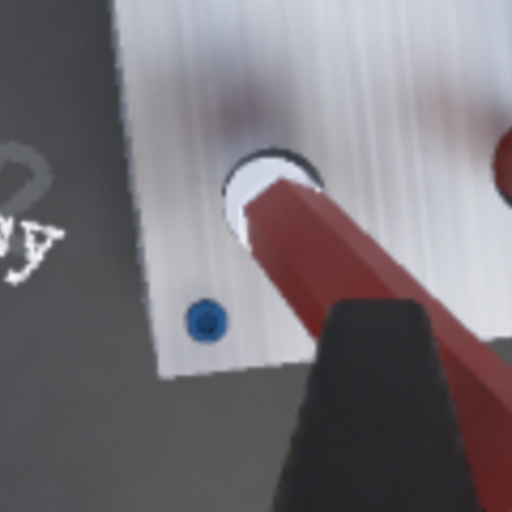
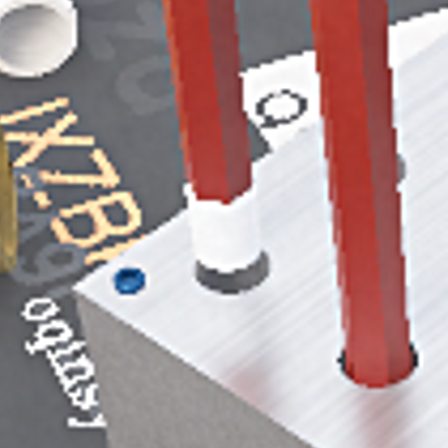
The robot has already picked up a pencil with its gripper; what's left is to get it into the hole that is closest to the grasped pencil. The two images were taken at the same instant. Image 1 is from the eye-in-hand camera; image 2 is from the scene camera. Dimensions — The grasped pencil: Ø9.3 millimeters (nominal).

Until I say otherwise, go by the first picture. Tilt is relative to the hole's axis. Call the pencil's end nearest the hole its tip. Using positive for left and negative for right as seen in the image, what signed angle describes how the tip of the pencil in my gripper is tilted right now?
2.5°

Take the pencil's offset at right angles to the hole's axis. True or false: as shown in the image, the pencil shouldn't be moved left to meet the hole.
True

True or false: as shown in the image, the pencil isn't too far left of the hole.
False
